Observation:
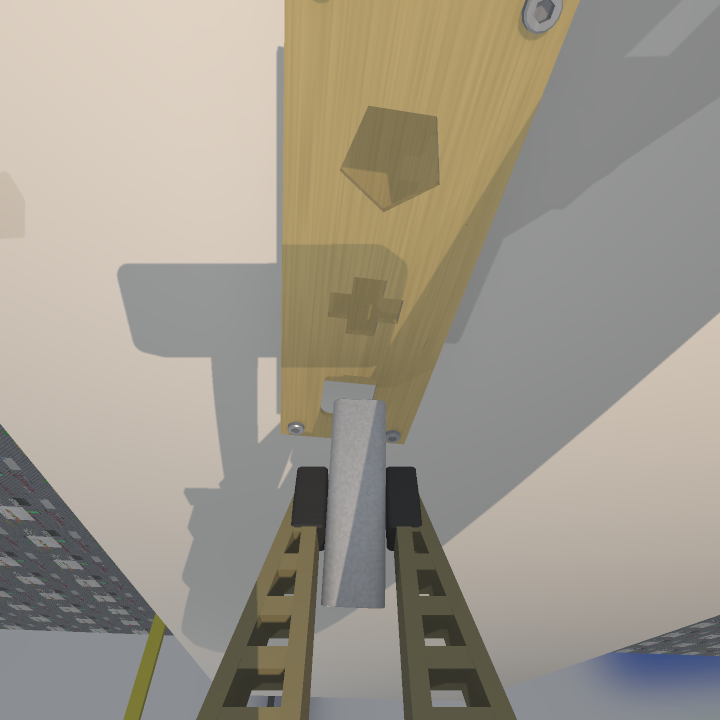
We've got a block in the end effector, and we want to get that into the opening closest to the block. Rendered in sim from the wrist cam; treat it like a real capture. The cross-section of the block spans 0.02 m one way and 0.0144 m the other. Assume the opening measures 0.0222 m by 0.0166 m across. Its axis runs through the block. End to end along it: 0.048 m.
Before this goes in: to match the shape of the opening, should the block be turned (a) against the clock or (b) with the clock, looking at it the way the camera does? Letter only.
b

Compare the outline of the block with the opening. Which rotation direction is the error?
Counterclockwise

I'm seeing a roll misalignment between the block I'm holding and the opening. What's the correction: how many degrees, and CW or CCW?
8° CW

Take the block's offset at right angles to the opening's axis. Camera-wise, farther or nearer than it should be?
Nearer

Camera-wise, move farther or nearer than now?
Farther

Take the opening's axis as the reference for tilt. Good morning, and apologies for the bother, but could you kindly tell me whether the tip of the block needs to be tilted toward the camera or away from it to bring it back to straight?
Away

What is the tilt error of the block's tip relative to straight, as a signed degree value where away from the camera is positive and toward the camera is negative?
-18°

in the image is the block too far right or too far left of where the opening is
too far right

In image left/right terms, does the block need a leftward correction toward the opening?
Yes
